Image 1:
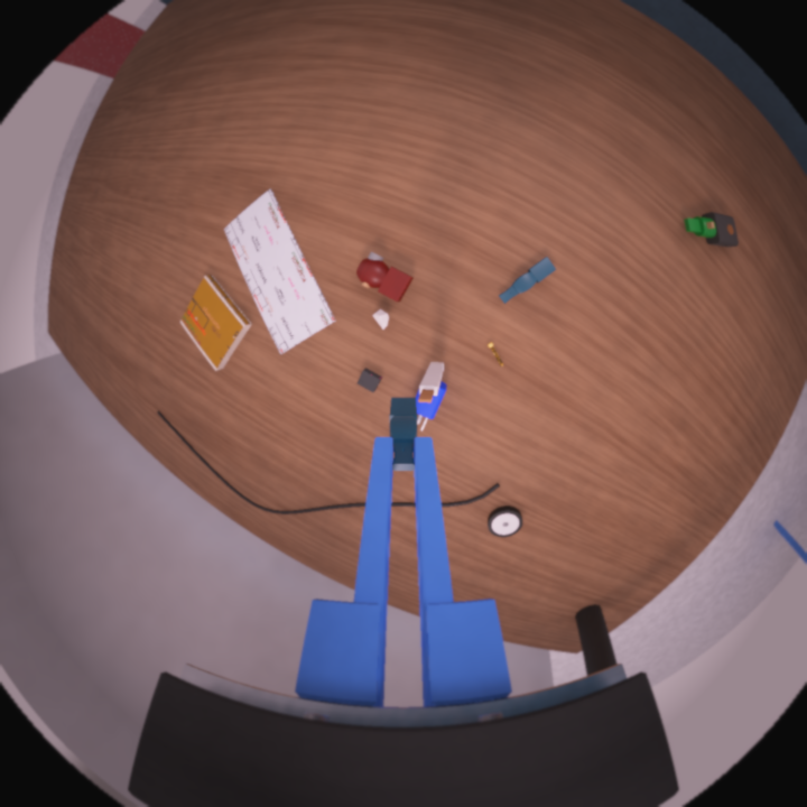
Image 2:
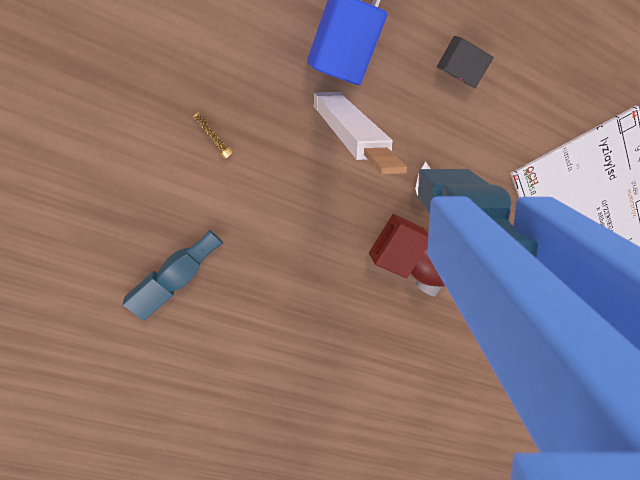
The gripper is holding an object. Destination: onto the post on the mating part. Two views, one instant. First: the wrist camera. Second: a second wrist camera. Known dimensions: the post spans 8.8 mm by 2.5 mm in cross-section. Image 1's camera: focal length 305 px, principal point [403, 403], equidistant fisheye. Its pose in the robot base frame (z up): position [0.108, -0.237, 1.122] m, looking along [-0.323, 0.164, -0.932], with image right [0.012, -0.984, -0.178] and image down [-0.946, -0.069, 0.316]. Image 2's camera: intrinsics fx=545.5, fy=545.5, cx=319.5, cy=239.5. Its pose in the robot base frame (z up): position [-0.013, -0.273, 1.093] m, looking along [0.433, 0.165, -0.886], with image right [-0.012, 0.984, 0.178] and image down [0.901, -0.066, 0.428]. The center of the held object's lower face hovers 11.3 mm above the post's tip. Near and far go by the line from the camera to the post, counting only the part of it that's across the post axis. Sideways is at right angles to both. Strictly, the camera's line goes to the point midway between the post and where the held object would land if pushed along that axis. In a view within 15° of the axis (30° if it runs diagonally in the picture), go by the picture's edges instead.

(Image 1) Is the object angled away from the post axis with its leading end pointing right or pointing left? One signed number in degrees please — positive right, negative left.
-12.5
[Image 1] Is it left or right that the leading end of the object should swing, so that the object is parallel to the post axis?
Right
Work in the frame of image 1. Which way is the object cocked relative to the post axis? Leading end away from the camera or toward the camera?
Toward
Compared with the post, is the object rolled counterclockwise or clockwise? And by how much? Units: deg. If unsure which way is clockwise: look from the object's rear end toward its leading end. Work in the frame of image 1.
0.0°
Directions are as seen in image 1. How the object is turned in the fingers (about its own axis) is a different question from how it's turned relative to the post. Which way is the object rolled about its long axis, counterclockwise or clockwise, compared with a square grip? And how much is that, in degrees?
0.0°
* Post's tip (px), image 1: [424, 400]
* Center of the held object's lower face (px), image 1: [403, 403]
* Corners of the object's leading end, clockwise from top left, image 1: [391, 397], [415, 397], [415, 410], [391, 410]
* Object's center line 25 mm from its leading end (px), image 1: [403, 423]
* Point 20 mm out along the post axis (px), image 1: [420, 411]
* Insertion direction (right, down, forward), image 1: [0.18, -0.32, 0.93]
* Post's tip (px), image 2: [394, 171]
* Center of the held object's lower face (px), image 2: [443, 183]
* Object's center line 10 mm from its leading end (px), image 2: [450, 190]
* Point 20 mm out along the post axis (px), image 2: [415, 193]
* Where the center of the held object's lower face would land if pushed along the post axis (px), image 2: [430, 172]
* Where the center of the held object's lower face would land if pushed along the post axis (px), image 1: [406, 398]
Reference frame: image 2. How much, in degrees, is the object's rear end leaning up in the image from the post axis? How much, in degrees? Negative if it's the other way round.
8.0
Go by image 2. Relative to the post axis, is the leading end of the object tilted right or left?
Right
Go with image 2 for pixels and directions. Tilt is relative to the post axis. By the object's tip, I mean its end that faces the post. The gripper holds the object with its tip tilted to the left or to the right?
The tip is tilted to the right.
